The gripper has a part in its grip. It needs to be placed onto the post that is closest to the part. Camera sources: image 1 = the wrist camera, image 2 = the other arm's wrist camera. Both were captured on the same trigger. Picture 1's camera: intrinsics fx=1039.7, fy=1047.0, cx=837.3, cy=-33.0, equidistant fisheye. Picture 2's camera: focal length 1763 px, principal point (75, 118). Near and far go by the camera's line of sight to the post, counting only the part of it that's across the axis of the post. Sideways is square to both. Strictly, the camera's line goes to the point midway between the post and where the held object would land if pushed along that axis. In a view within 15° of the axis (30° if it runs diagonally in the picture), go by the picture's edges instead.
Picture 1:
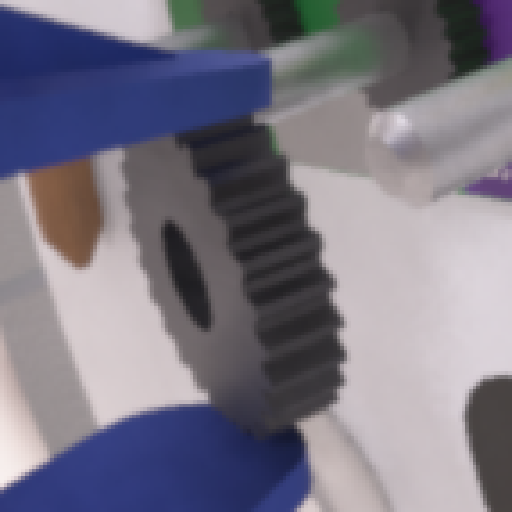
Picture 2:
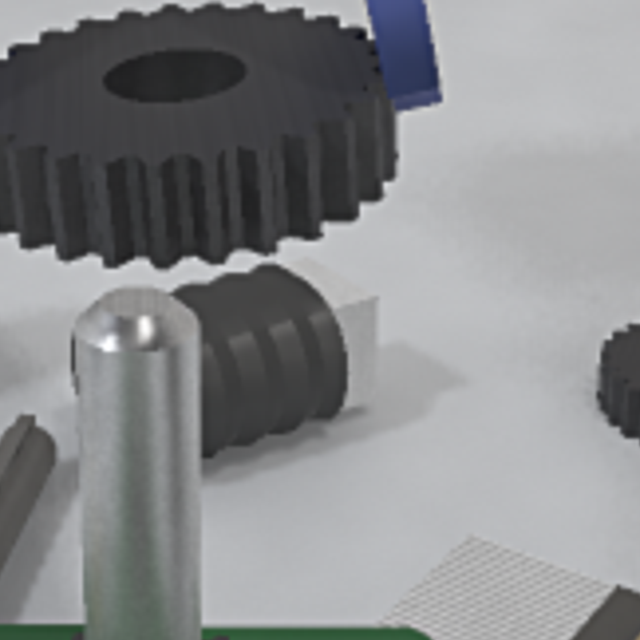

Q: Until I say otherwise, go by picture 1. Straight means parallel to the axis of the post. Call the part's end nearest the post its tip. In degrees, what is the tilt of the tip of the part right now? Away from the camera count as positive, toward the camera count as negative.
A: -2°
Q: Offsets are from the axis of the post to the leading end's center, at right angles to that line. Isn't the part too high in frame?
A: No
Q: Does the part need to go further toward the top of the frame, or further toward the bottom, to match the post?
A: Further toward the top
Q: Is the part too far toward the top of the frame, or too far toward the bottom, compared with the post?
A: Too far toward the bottom
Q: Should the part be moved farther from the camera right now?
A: No
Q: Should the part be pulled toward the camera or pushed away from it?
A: pulled
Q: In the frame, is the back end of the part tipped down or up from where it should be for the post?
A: up
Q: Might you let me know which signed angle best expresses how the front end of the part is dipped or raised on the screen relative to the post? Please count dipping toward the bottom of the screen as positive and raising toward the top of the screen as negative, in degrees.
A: +5°
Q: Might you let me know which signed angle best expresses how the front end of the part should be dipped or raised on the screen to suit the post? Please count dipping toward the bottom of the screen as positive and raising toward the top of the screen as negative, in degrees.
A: -5°
